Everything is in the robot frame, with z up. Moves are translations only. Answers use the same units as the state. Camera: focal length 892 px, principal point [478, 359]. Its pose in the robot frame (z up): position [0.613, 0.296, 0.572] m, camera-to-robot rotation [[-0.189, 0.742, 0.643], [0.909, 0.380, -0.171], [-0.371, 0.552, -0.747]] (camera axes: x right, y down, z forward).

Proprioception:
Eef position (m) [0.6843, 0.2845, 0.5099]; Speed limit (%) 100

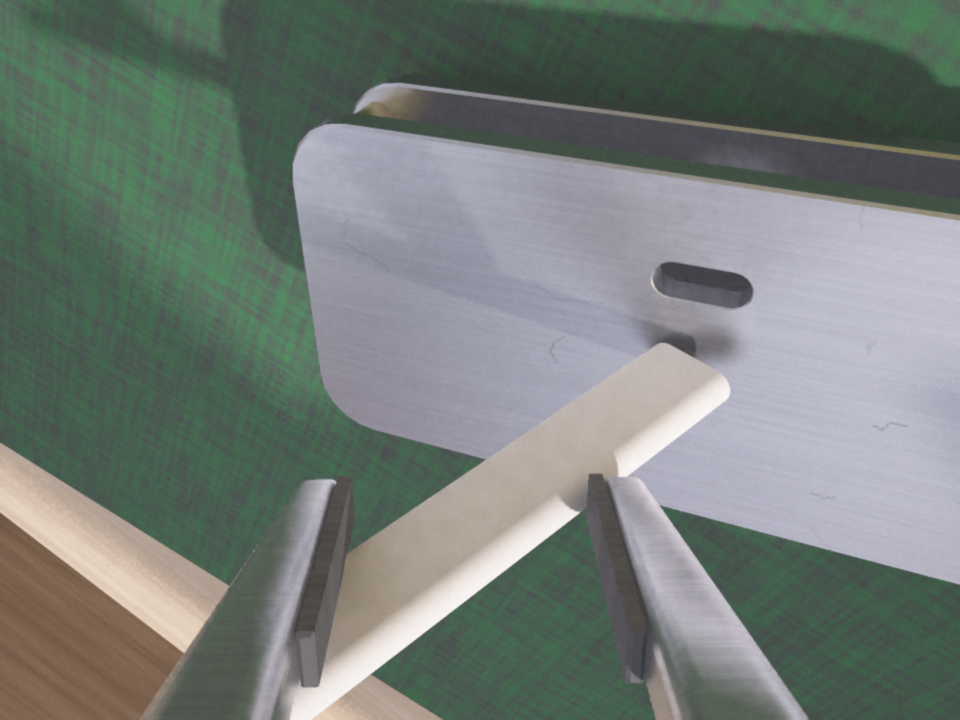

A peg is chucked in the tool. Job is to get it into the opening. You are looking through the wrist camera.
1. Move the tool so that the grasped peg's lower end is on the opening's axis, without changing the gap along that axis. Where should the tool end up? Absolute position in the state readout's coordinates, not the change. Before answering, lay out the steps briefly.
Now at [0.6843, 0.2845, 0.5099]
Move by [-0.0103, -0.0029, 0.0000]
x: 0.6843 - 0.0103 = 0.6740
y: 0.2845 - 0.0029 = 0.2816
z: 0.5099 + 0.0000 = 0.5099
Answer: [0.6740, 0.2816, 0.5099]
